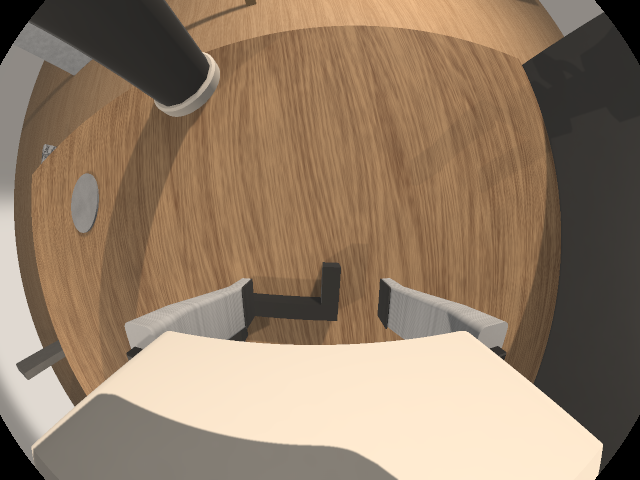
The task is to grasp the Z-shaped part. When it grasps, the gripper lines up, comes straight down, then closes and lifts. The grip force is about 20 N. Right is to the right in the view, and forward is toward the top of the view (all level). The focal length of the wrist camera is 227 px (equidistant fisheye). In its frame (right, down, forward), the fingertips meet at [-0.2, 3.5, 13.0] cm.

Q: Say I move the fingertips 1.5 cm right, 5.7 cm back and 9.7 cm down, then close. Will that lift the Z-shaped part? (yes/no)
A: no

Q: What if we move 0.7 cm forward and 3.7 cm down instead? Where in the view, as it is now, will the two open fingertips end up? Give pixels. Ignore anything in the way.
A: [266, 272] and [366, 272]

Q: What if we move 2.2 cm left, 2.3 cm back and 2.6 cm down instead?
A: [237, 312] and [337, 315]

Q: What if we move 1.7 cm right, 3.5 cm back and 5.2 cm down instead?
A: [291, 316] and [378, 314]

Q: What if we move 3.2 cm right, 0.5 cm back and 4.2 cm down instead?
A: [309, 286] and [402, 284]

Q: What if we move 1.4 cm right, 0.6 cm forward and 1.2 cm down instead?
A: [279, 282] and [394, 281]

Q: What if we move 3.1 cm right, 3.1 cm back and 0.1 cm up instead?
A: [305, 343] and [417, 336]

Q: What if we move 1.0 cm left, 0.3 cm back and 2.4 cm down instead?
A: [249, 289] and [355, 290]

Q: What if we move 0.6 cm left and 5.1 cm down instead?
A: [263, 276] and [354, 276]
